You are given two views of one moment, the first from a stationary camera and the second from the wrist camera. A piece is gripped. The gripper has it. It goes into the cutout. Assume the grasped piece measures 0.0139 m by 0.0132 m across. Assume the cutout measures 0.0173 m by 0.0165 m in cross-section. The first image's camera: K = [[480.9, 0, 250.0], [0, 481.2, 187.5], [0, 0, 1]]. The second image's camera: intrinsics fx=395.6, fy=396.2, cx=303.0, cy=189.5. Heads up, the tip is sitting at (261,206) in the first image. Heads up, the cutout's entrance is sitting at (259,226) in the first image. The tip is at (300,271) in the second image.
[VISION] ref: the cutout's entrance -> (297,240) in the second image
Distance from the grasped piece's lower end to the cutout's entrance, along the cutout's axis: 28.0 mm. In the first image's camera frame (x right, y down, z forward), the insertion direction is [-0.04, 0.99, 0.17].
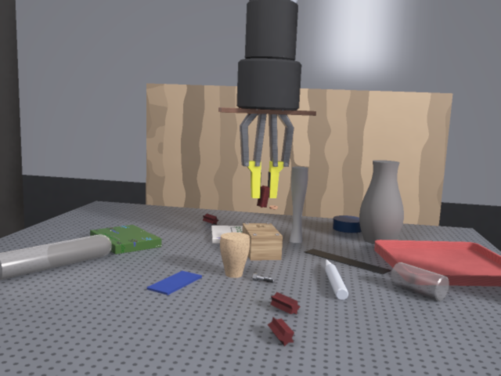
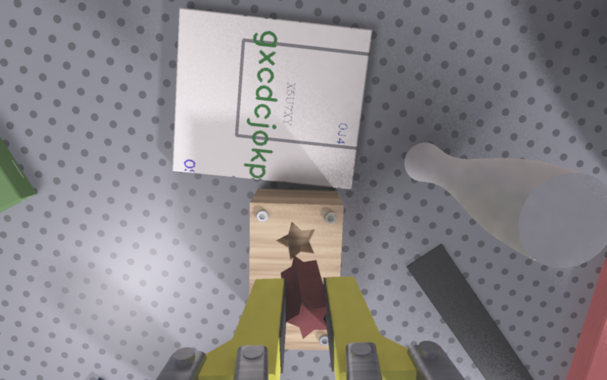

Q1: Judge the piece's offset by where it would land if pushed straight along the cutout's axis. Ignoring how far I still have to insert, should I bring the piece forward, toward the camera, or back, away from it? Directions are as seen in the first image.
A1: I should bring it back.
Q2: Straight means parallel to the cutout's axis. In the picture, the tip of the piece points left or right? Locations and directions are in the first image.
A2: left
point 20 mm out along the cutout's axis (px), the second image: (297,257)
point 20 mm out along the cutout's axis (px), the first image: (260,211)
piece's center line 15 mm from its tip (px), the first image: (263,195)
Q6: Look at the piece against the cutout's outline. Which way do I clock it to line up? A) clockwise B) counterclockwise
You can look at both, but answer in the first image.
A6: A
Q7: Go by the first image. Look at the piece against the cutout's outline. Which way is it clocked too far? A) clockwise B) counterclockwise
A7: B
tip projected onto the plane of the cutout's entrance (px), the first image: (260,226)
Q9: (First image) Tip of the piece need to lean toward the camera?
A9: Yes
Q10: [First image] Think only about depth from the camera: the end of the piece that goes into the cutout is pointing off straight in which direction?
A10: Away from the camera
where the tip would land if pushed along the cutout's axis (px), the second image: (300,245)
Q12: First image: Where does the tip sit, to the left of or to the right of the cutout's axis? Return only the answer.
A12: right
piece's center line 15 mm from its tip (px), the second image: (305,295)
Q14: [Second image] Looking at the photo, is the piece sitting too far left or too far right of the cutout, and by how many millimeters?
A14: Too far right, 1 mm
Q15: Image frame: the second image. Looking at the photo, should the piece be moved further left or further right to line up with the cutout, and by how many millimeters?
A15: Further left, 1 mm
